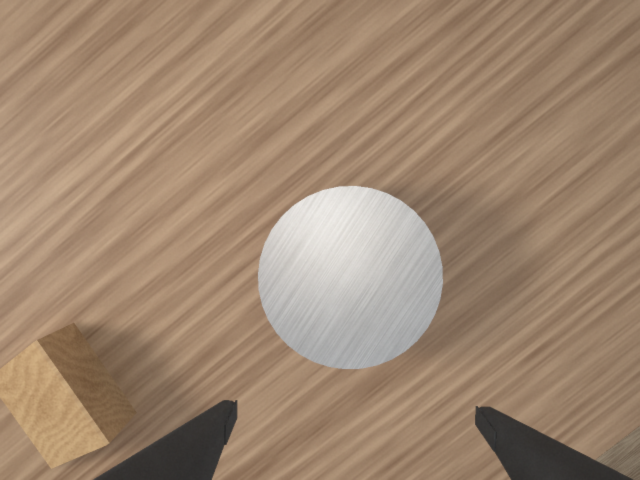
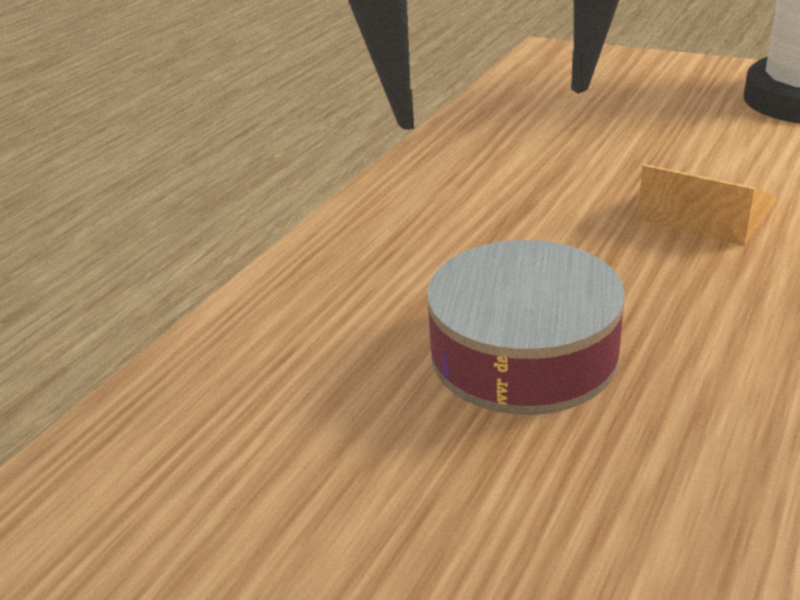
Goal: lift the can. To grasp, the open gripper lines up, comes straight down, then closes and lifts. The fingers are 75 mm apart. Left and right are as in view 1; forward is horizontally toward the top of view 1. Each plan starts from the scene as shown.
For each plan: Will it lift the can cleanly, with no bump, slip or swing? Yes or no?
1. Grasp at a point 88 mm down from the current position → No
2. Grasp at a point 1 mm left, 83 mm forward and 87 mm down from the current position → No
